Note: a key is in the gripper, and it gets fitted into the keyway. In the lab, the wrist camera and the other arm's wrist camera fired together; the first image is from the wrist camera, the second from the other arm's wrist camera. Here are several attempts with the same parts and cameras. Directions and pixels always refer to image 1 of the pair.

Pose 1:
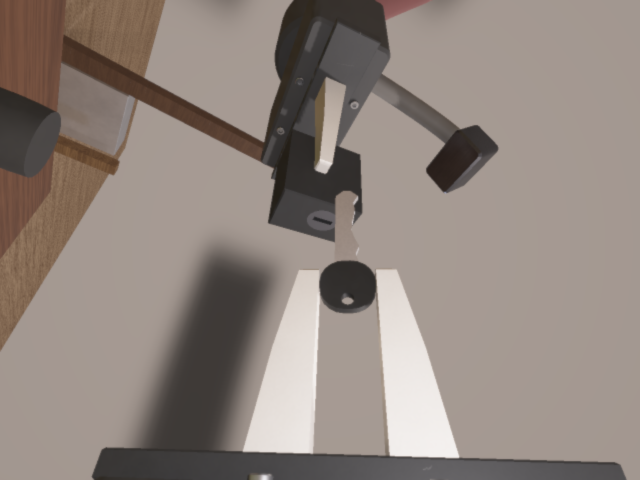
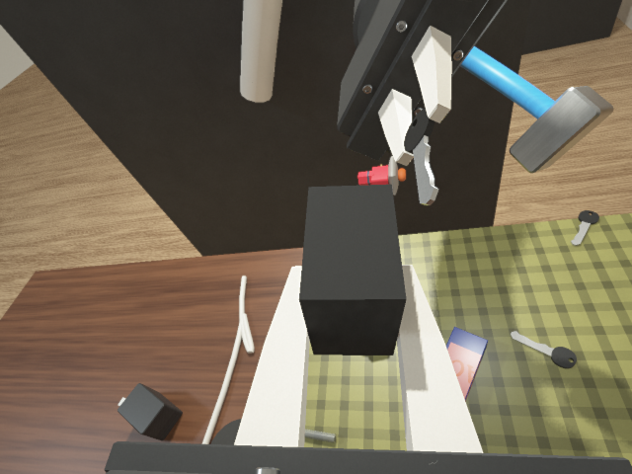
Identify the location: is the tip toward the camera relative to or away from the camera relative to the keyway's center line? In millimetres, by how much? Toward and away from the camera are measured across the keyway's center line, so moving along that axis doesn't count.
toward, 25.2 mm
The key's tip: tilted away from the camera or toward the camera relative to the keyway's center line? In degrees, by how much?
away, 2.6°
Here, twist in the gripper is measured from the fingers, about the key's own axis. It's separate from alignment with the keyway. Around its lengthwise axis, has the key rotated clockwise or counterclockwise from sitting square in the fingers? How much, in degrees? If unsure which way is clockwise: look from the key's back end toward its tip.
0.0°
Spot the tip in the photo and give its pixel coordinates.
(346, 192)
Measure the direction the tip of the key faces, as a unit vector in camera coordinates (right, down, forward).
[0.03, -0.79, 0.62]

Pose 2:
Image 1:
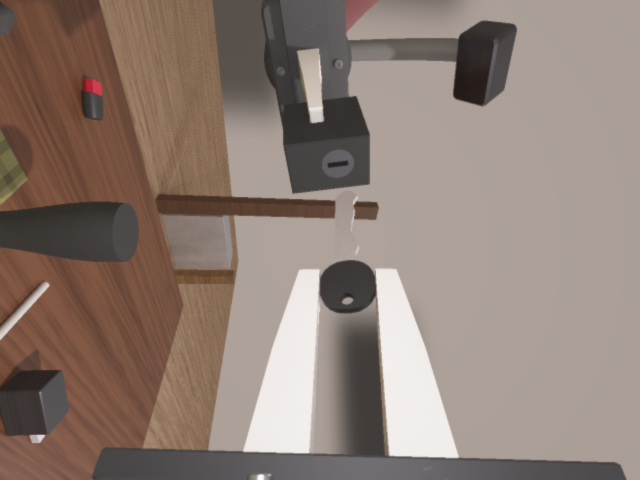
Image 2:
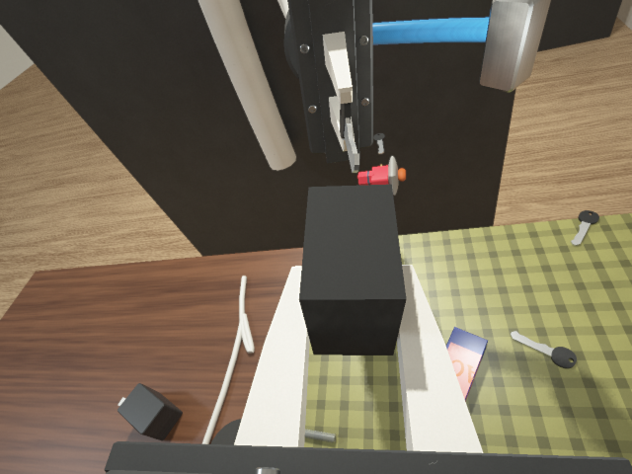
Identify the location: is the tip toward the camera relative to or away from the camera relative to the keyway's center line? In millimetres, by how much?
toward, 1.8 mm
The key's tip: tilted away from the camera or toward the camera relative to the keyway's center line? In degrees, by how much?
toward, 5.2°
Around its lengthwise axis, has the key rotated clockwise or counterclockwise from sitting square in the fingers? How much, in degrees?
counterclockwise, 8.3°
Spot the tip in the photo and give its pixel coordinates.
(346, 192)
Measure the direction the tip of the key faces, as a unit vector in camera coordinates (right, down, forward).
[0.03, -0.79, 0.62]

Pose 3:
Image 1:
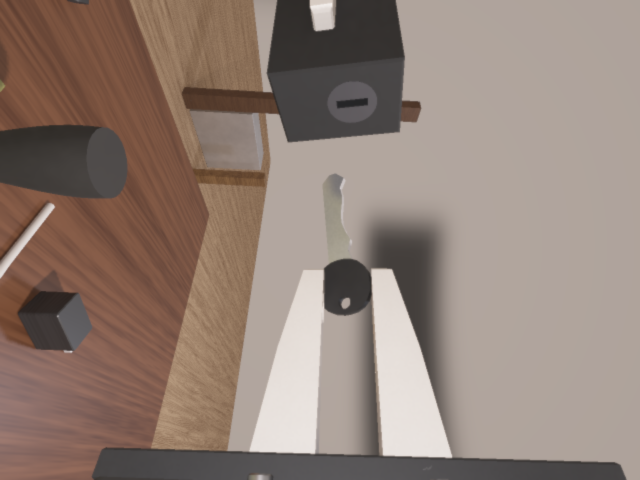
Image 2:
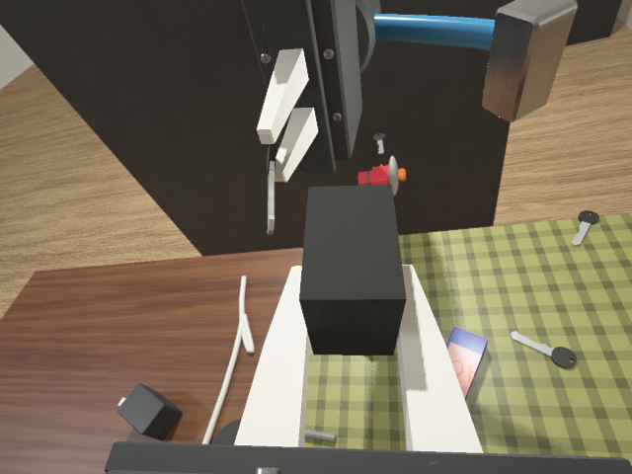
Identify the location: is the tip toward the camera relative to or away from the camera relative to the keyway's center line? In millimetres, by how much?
away, 31.3 mm
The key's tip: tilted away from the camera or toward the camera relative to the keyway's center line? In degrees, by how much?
toward, 5.7°
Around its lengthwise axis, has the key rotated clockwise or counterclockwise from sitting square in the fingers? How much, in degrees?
counterclockwise, 20.4°
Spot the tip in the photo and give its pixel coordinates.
(333, 175)
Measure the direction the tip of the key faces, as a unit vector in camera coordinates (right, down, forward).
[-0.07, -0.92, 0.40]

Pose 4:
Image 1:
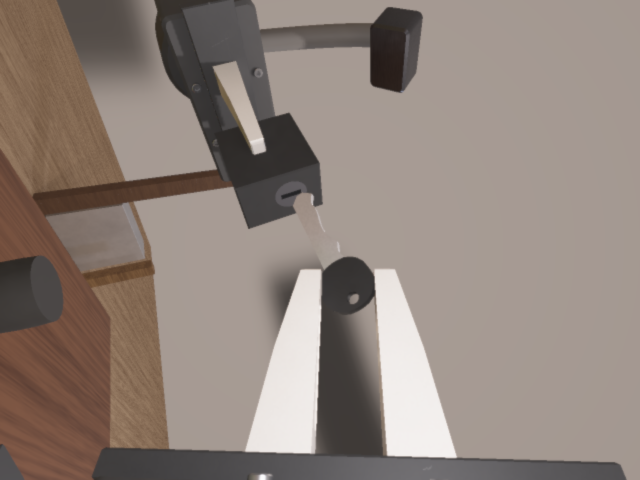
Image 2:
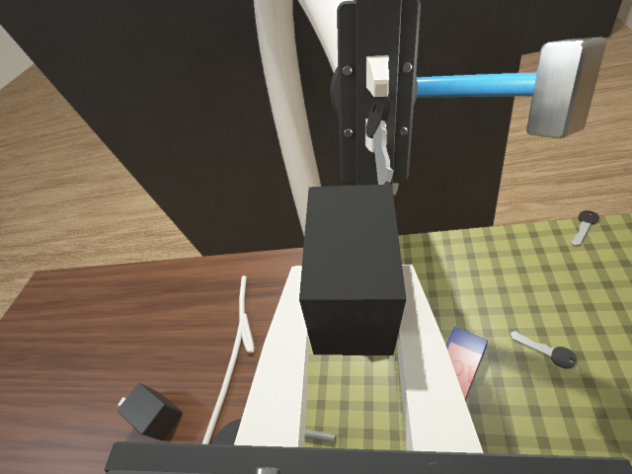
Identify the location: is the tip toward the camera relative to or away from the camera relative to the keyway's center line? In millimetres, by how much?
toward, 12.3 mm
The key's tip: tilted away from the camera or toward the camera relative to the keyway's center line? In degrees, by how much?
toward, 0.9°
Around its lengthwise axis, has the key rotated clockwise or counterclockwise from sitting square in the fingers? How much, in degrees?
counterclockwise, 21.8°
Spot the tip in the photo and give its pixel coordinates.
(300, 195)
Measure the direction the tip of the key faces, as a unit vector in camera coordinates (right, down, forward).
[-0.38, -0.75, 0.55]

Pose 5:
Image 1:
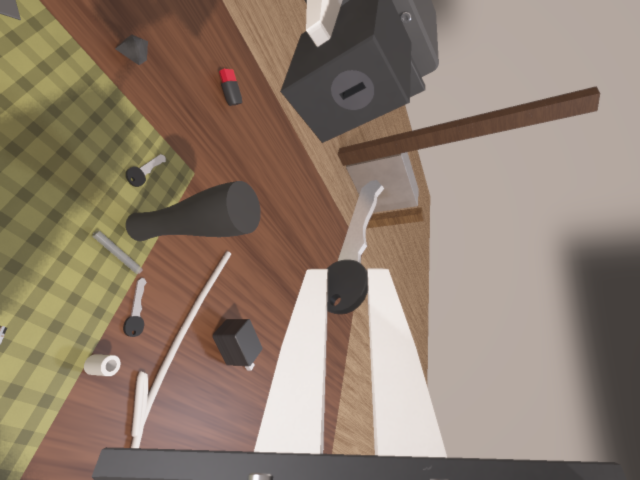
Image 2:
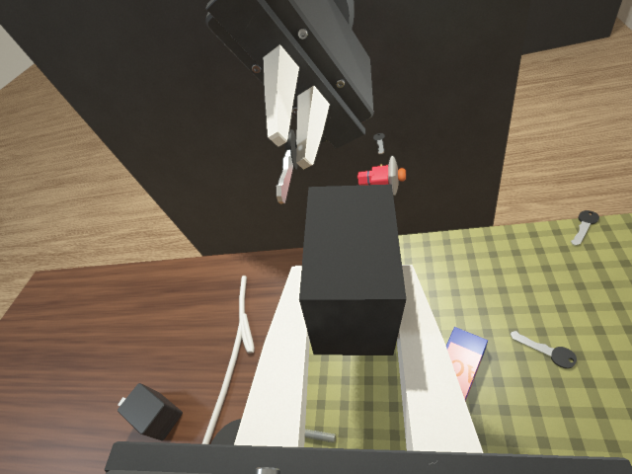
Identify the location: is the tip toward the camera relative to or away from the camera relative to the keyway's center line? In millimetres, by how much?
away, 26.4 mm
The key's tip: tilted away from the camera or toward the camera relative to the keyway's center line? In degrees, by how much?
toward, 7.1°
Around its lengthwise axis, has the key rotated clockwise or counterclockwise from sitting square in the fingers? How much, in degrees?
counterclockwise, 30.6°
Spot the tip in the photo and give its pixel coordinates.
(374, 182)
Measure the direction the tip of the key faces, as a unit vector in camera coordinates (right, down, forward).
[0.30, -0.86, 0.42]

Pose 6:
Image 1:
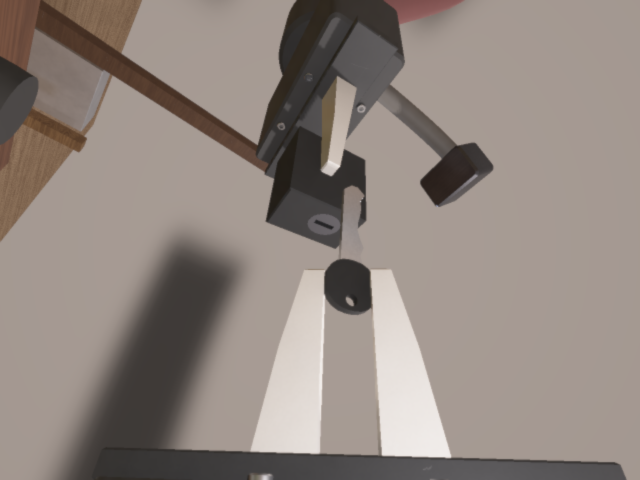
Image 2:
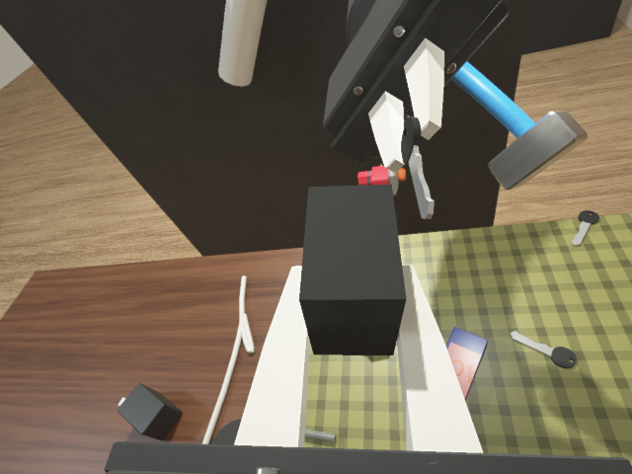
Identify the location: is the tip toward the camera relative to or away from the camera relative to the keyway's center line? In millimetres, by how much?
toward, 23.4 mm
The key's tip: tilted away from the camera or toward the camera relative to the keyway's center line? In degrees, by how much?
toward, 1.5°
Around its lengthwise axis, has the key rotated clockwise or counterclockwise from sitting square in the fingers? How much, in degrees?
clockwise, 25.8°
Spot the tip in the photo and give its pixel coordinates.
(353, 188)
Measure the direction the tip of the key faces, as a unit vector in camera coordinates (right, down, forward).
[0.07, -0.82, 0.56]
